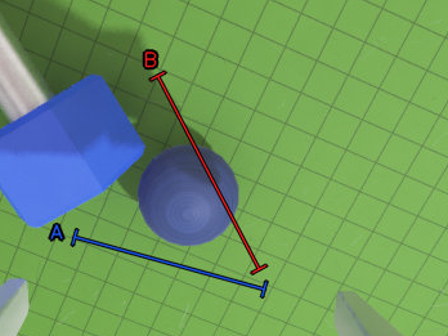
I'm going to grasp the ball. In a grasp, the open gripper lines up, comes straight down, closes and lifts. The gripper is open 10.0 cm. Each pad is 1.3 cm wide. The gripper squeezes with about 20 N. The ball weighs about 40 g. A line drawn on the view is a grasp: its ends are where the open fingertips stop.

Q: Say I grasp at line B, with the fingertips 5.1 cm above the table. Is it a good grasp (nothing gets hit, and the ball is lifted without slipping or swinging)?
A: No.
